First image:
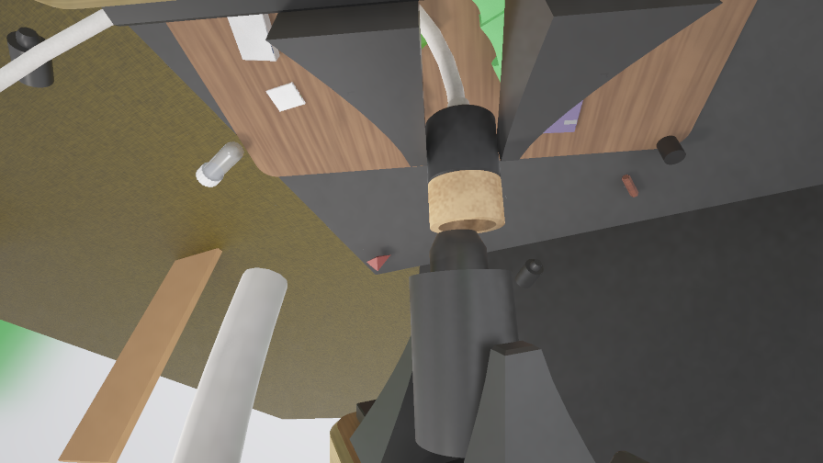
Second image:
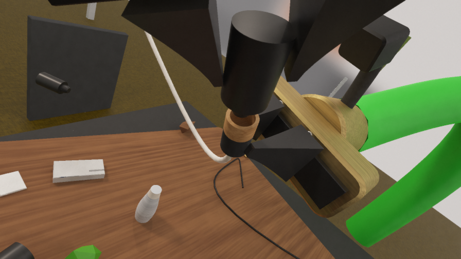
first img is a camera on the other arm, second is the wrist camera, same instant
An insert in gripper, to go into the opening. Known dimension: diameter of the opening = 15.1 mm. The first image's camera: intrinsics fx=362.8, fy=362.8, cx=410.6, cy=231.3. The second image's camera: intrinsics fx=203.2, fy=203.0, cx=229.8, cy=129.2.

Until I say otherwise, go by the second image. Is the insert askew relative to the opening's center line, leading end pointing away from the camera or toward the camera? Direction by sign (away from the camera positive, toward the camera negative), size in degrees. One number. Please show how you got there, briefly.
If it were straight, the insert would be seen about 45° from end-on
It's seen about 45° from end-on
Its tail end leans 45 - 45 = 0°
Final answer: 0

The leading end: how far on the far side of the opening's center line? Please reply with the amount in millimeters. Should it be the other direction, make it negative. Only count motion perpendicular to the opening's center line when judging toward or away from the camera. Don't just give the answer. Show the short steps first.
The second image: leading end at [241, 110], opening at [242, 116]
The first image: leading end at [456, 233], opening at [466, 226]
Let g be the gap along the axis, d the offset away from the second image's camera, and s the offset to the right in the second image
s ≈ -1.9 mm
In the second image it looks 2.7 mm out along the axis: 0.69 g + 0.72 d + 0.01 s = 2.7
In the first image it looks 1.6 mm out along the axis: 0.97 g - 0.17 d - 0.15 s = 1.6
Solving: g = 1.7 mm, d = 2.1 mm
Final answer: 2.1
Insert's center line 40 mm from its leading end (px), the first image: [468, 397]
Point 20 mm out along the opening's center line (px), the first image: [472, 304]
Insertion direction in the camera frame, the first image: [-0.03, -0.97, 0.22]
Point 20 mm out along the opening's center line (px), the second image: [250, 89]
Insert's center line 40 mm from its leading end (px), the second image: [259, 45]
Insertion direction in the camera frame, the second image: [-0.15, 0.62, 0.77]
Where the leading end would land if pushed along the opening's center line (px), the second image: [240, 113]
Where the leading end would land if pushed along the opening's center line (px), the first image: [456, 227]
